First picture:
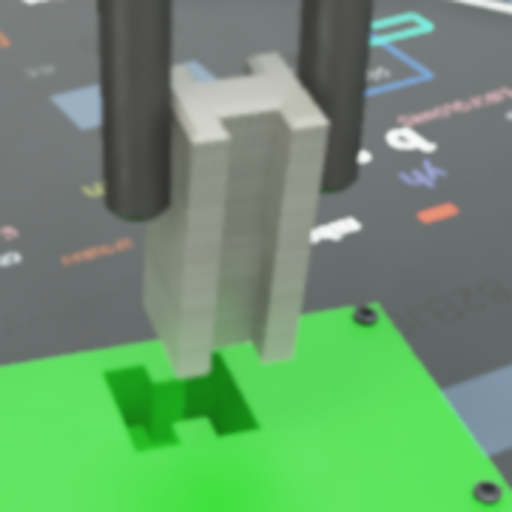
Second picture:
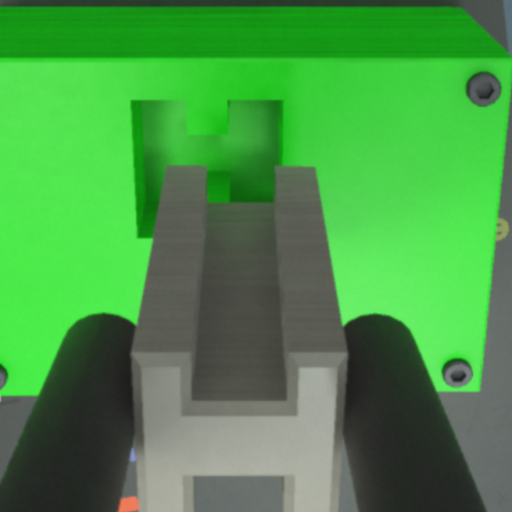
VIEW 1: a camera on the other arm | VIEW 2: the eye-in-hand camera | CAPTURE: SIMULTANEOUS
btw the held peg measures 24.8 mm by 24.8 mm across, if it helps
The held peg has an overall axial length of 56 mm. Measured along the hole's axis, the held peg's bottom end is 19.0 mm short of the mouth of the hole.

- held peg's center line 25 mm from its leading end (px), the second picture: (240, 306)
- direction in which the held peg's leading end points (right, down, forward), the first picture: [0.00, 0.68, 0.73]
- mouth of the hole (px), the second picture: (208, 171)
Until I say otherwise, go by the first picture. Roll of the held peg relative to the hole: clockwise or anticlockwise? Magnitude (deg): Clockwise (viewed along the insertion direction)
clockwise, 1 deg
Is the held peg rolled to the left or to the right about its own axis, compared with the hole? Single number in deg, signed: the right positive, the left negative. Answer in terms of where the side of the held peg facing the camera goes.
-1
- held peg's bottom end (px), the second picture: (240, 228)
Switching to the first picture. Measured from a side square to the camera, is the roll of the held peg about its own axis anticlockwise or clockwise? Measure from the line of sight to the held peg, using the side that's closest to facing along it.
anticlockwise
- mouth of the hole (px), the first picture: (179, 399)
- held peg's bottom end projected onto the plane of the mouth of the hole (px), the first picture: (210, 404)
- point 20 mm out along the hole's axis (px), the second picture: (204, 214)
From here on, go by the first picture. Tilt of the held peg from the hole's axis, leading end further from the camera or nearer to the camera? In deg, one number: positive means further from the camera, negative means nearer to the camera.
2
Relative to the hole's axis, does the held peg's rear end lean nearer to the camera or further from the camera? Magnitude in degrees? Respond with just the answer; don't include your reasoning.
nearer, 2 deg
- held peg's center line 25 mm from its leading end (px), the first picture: (225, 235)
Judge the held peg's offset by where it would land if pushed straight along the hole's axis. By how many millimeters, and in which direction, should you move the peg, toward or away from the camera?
1 mm away from the camera
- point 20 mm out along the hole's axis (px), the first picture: (183, 326)
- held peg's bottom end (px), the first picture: (216, 334)
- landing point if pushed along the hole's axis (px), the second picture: (240, 186)
